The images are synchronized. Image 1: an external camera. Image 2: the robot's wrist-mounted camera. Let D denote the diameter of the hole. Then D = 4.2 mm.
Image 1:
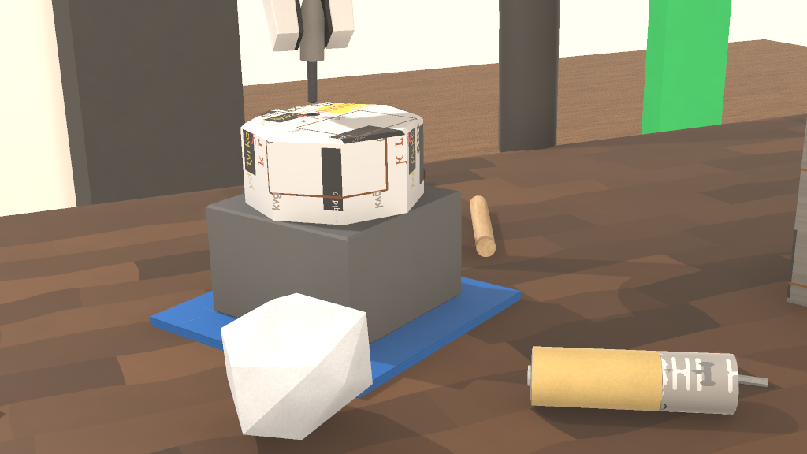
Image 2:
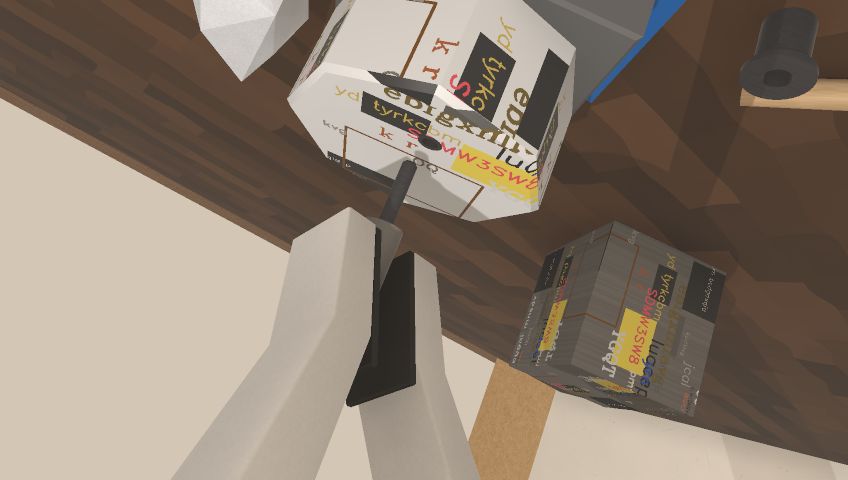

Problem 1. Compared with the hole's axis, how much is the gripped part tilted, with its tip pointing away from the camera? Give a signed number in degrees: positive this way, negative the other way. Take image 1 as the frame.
1
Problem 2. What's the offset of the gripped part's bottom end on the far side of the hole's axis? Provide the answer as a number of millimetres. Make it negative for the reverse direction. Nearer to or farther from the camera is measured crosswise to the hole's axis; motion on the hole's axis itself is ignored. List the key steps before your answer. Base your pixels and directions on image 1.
Image 1: tip at (312, 102), hole at (312, 114)
Image 2: tip at (410, 163), hole at (429, 143)
Let g be the gap along the axis, d the offset away from image 1's camera, and s the offset to the right in image 1
s ≈ 0.4 mm
In image 1 it looks 5.0 mm out along the axis: 0.98 g + 0.2 d = 5.0
In image 2 it looks -2.5 mm across the axis (right is positive): 0.74 d + 0.68 s = -2.5
Solving: g = 5.9 mm, d = -3.7 mm
Final answer: -3.7
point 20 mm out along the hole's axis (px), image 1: (310, 67)
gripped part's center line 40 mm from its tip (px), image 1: (311, 5)
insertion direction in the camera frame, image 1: [0.01, 0.95, 0.31]
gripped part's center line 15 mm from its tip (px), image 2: (388, 215)
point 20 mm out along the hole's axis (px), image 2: (400, 212)
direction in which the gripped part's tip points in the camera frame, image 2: [0.36, -0.90, 0.26]
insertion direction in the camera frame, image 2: [0.37, -0.88, 0.29]
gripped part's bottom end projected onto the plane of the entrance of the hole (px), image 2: (419, 143)
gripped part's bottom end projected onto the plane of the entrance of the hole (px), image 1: (313, 116)
